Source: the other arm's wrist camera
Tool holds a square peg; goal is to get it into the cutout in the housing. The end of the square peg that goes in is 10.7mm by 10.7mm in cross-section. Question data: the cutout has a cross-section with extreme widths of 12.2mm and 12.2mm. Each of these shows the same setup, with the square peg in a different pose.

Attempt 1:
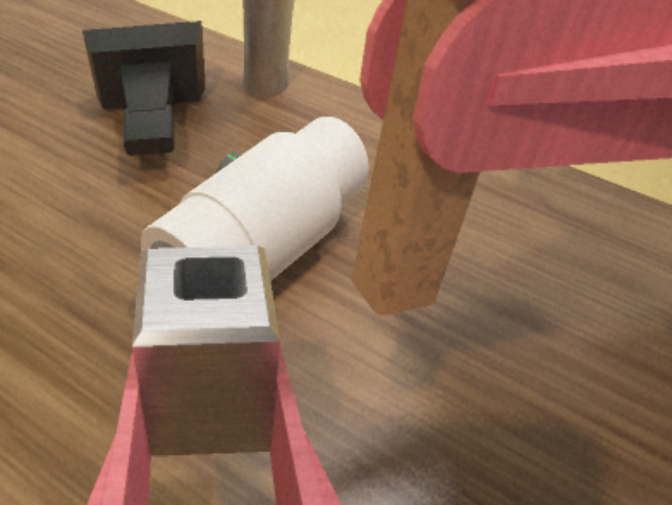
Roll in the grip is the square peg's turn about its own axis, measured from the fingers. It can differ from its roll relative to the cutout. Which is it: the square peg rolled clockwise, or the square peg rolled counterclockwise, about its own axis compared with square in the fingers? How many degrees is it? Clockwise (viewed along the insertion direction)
0.0°
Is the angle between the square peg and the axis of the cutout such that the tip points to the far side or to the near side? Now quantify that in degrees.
1.8° to the far side
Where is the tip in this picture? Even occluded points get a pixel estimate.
[392, 289]

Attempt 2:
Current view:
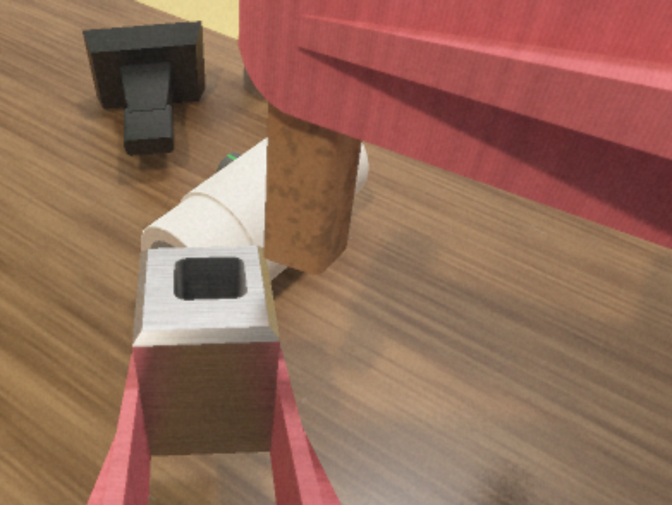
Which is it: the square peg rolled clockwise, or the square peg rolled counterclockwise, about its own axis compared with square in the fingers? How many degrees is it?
3.6° clockwise
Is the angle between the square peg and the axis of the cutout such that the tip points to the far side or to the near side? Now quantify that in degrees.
1.4° to the near side
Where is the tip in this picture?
[305, 251]

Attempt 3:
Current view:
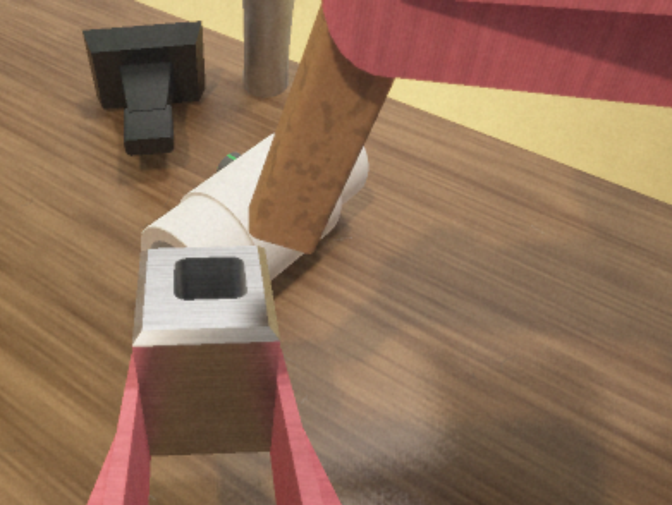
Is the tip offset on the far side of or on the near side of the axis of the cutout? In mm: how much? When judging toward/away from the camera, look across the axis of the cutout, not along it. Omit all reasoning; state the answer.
1.0 mm to the far side
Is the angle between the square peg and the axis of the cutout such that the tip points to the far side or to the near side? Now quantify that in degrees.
2.3° to the near side
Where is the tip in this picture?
[280, 228]

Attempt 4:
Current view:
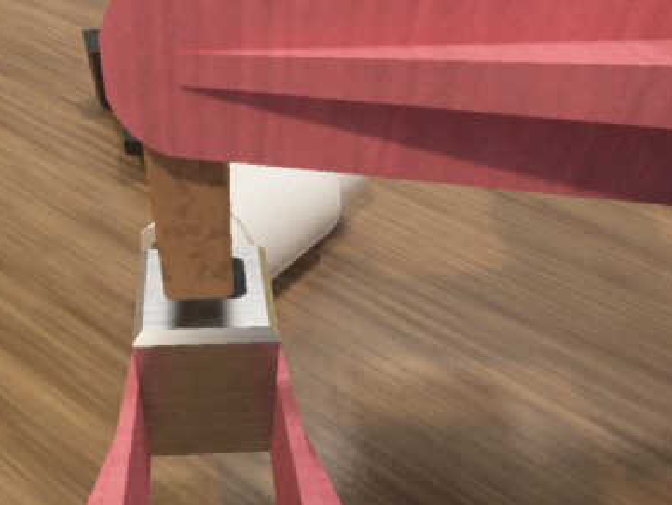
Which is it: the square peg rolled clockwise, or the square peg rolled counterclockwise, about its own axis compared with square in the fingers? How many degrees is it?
0.1° clockwise
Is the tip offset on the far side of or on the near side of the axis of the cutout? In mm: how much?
5.0 mm to the near side
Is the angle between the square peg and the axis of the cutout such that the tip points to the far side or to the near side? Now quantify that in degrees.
2.5° to the far side
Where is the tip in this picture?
[198, 277]

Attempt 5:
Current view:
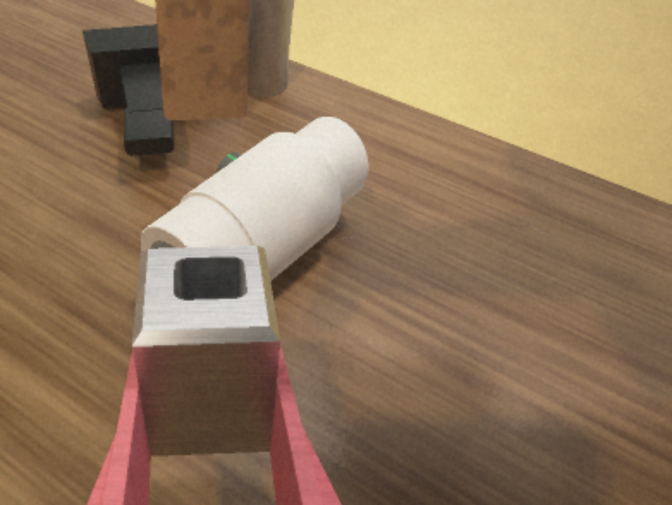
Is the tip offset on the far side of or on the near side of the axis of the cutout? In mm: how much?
0.0 mm
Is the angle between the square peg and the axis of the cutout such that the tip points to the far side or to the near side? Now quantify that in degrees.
0.0°
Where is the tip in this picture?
[204, 103]

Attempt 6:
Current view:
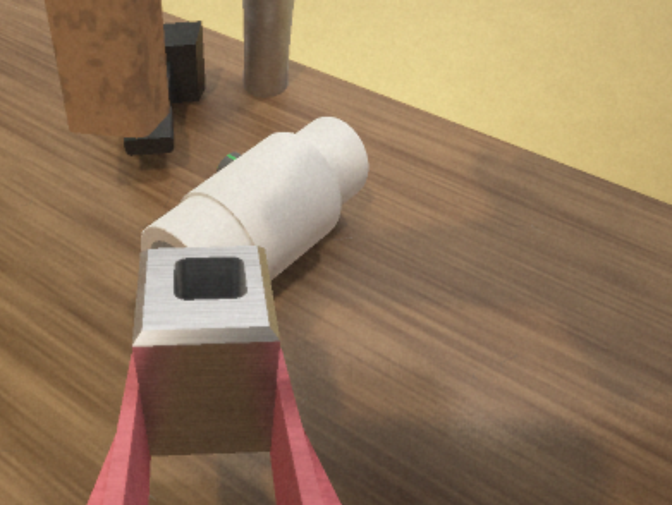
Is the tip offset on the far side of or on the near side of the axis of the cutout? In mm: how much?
3.1 mm to the near side
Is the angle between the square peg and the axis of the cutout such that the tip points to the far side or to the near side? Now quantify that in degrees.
3.0° to the near side
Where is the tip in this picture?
[120, 120]

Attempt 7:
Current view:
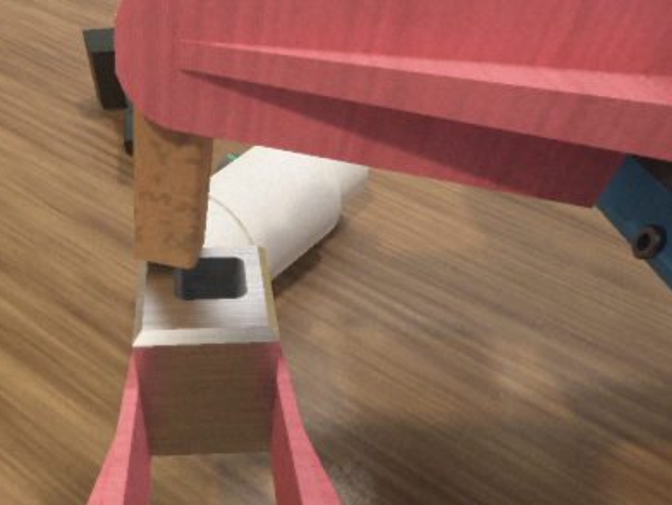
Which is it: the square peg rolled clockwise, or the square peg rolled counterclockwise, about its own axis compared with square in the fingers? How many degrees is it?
13.2° clockwise
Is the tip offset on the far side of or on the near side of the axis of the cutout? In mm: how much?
7.9 mm to the far side
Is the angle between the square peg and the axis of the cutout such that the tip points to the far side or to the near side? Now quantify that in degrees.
1.0° to the far side
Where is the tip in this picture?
[170, 247]

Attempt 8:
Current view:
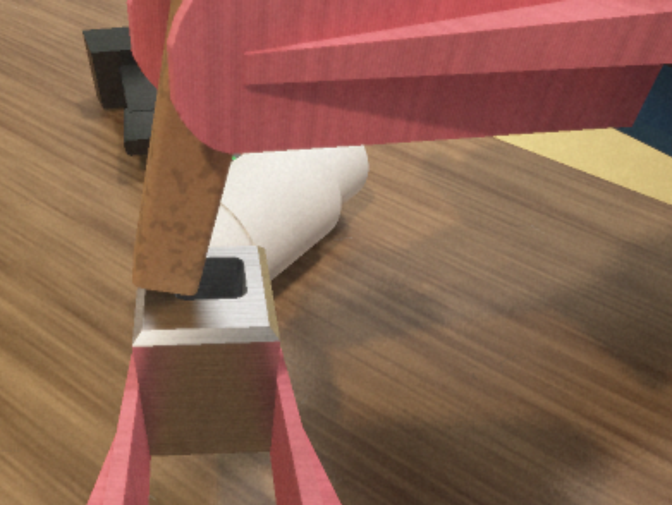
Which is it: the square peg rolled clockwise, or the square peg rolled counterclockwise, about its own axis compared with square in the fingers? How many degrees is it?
15.6° clockwise
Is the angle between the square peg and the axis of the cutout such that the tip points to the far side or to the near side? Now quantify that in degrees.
2.9° to the far side
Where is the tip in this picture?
[165, 271]
